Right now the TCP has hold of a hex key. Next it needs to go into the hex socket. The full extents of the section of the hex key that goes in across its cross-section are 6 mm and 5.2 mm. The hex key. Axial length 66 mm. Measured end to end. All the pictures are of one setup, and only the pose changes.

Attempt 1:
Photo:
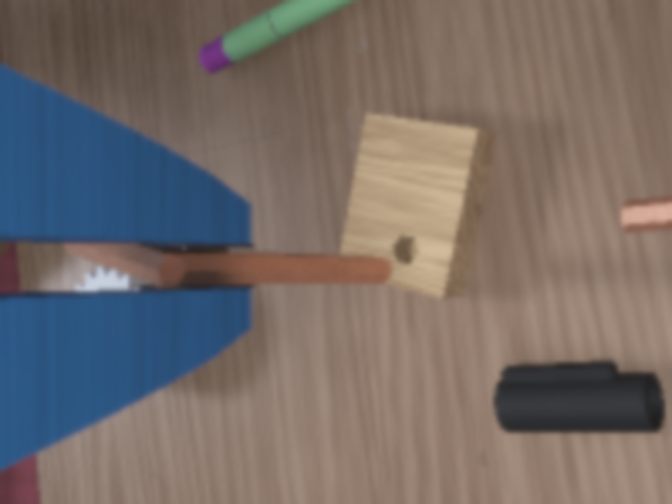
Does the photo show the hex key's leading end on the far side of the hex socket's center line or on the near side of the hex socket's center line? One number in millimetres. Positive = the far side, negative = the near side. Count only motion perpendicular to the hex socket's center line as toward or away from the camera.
+1

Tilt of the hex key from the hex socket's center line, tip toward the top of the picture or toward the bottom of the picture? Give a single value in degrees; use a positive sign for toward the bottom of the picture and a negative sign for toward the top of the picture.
+0.8

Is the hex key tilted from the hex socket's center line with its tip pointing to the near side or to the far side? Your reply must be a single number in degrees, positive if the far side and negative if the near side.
-2.1

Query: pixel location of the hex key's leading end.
(381, 270)

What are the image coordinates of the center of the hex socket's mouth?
(405, 249)

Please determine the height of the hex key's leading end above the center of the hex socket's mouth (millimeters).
8 mm

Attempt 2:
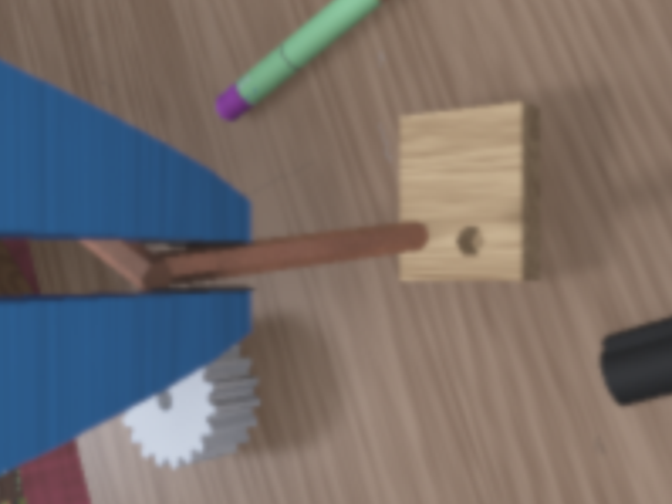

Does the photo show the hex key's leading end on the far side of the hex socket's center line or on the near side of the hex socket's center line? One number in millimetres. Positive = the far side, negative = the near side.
+6

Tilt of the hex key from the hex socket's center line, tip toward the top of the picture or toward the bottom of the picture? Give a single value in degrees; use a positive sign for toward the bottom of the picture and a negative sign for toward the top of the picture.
-7.0

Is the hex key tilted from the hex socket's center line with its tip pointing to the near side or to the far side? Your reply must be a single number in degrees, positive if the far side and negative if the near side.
-13.9

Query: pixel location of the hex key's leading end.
(419, 235)

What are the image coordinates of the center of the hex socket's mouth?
(470, 241)

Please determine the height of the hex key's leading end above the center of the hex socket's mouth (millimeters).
11 mm

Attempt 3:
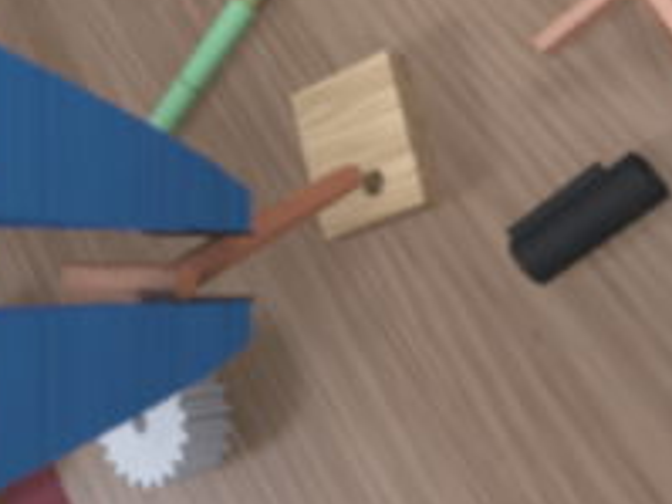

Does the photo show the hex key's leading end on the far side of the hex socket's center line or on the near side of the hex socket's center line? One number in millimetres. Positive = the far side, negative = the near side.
-2

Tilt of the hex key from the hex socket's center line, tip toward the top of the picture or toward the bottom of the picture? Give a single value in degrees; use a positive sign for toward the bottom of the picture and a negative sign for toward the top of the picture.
-18.8

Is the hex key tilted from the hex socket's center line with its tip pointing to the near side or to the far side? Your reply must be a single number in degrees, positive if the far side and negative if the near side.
+7.9

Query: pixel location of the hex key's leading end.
(352, 175)

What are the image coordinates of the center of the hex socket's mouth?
(373, 183)

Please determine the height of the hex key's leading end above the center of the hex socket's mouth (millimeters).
12 mm

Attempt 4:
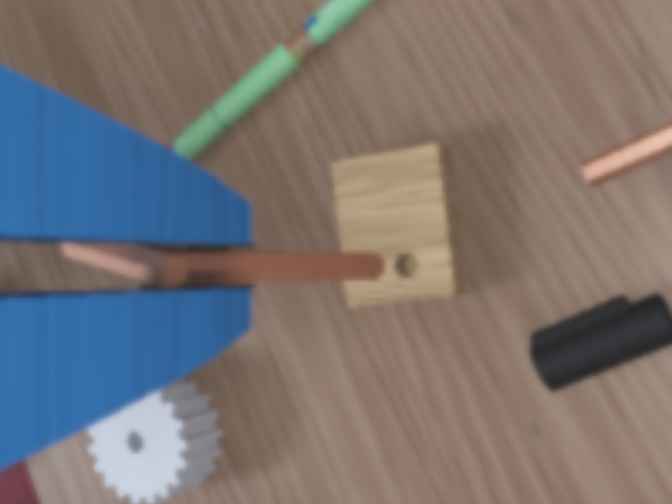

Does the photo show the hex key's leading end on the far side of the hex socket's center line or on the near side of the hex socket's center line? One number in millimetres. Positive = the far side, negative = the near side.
-3

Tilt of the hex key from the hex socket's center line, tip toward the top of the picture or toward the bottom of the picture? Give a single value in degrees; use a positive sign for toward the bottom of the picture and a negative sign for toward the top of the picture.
+1.6

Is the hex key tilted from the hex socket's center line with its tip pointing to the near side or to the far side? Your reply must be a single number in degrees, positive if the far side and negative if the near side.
-8.6

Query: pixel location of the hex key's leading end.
(374, 266)

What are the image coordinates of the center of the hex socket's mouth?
(406, 265)

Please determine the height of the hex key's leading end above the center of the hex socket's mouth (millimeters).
26 mm

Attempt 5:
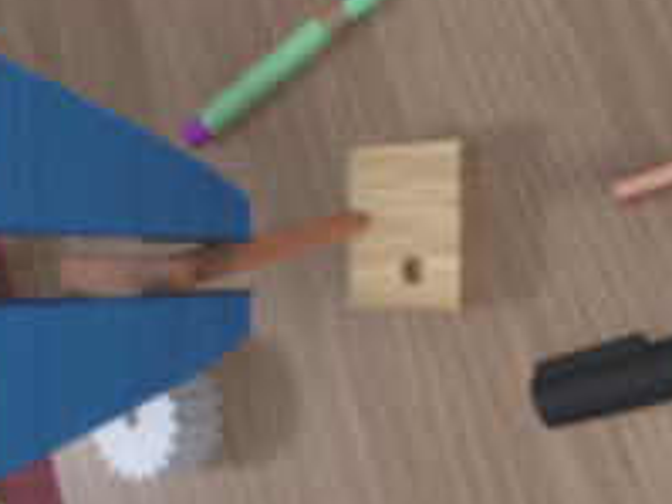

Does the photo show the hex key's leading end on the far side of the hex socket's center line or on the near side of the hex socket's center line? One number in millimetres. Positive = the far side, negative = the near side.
+7

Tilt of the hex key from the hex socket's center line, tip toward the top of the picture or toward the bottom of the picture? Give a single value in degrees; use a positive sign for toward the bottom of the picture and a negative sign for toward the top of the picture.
-9.6

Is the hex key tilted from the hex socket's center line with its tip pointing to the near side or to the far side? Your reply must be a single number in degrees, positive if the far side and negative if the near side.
+4.2

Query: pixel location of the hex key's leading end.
(360, 221)

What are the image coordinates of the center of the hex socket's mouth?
(413, 270)

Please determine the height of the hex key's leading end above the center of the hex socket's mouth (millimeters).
11 mm

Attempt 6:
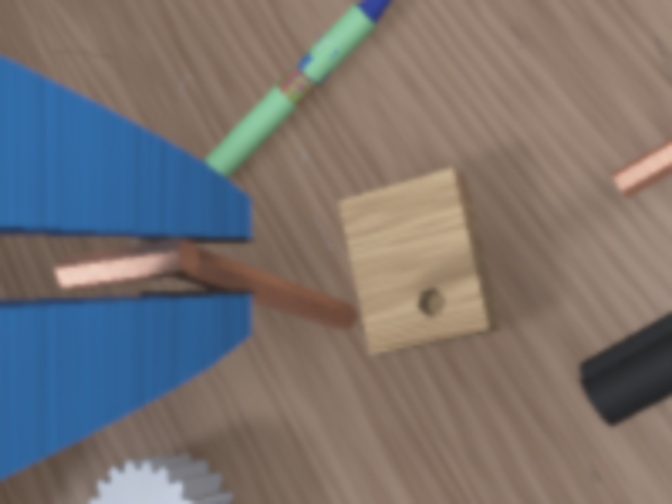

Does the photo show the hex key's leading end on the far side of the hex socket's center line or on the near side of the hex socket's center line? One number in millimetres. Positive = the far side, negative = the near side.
+15

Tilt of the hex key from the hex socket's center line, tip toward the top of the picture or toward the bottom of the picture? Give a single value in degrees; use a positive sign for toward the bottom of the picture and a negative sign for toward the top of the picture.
+7.0

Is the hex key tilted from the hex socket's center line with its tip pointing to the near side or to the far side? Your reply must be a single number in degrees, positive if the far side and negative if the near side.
-2.1

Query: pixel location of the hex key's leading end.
(346, 317)

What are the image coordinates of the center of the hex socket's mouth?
(431, 302)

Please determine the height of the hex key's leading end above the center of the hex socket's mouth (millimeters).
10 mm

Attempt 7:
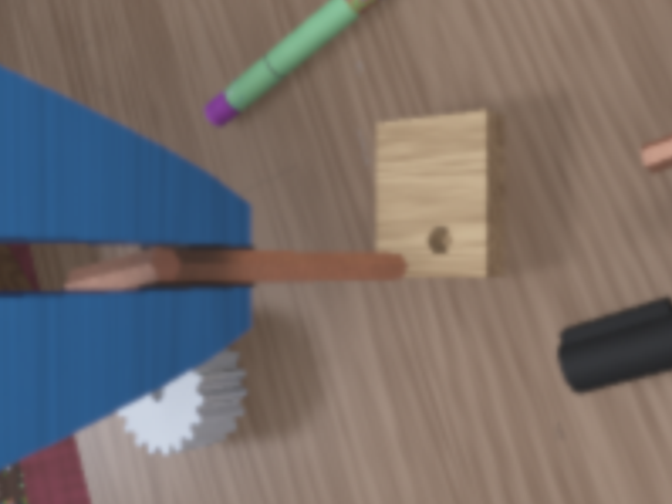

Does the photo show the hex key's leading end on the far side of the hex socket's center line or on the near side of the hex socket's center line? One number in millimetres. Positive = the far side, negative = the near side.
+1

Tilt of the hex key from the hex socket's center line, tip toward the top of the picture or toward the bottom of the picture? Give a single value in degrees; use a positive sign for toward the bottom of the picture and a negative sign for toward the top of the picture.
0.0

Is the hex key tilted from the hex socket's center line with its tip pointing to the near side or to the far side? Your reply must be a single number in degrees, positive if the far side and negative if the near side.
-6.6

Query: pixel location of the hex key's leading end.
(397, 266)

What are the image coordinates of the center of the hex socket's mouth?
(439, 240)

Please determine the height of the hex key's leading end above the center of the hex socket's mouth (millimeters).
17 mm
